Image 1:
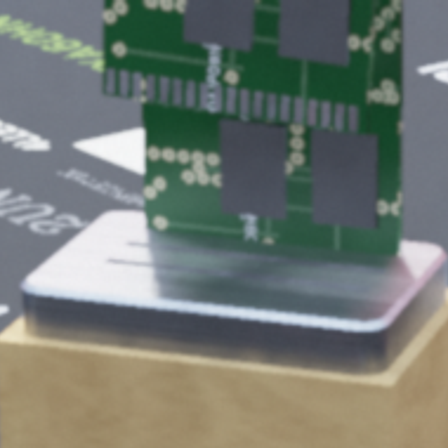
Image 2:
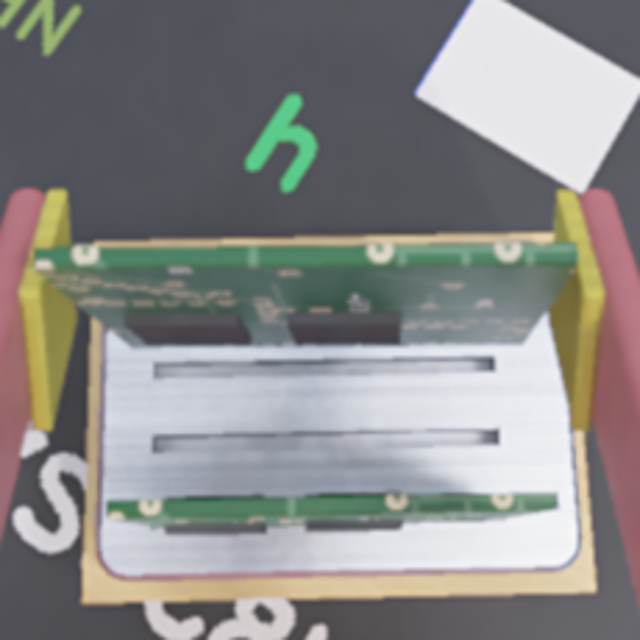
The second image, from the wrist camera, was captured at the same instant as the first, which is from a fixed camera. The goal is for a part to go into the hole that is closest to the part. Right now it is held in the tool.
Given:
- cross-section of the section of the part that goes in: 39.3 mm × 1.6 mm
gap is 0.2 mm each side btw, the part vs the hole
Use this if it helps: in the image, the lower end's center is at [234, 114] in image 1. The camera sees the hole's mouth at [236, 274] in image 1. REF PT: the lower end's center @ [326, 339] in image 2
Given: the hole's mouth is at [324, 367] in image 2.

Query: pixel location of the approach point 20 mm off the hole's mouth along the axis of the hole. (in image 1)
[234, 140]

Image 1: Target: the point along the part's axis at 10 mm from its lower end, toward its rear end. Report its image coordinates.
[237, 45]

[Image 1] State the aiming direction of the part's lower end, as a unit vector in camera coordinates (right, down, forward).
[-0.08, 0.91, 0.42]

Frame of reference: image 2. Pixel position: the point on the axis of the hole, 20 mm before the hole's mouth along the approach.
[326, 344]

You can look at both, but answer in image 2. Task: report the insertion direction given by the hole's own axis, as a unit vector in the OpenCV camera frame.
[0.00, 0.36, 0.93]

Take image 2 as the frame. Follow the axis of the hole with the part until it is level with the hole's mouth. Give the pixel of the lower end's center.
[324, 367]

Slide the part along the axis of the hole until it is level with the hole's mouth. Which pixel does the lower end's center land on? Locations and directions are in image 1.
[236, 274]

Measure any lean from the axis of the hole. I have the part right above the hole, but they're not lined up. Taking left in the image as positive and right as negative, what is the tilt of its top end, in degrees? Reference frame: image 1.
-3°

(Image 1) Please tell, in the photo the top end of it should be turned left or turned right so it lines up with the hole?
left

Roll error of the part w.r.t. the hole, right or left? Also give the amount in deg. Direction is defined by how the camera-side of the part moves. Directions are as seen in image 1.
left, 1°

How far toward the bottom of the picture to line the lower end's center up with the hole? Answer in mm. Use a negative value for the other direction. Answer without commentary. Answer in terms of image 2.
0.0
